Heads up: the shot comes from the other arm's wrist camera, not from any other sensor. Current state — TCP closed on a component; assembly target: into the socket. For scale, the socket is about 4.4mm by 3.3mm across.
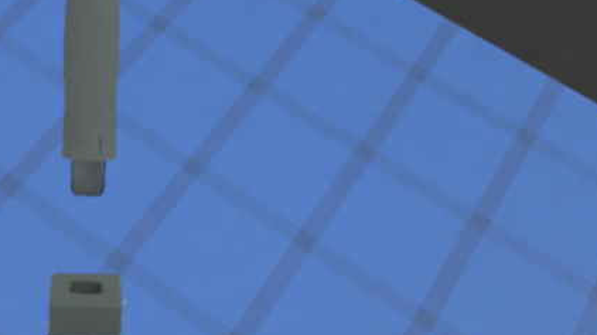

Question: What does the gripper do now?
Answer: Tilt the component's rear end 2° to the near side, pivoting on its tip. Twist it 4° counterclockwise, as seen from its rear end. Move the component 2.9 mm to the far side. Then push it straight in.
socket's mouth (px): (86, 287)
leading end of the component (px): (88, 192)
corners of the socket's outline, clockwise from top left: (70, 281), (102, 281), (102, 294), (69, 293)
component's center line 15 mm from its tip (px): (90, 77)
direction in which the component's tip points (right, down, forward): [-0.03, 0.96, 0.27]
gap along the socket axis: 15.1 mm
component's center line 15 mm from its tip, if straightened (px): (91, 78)
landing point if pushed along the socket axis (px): (84, 298)
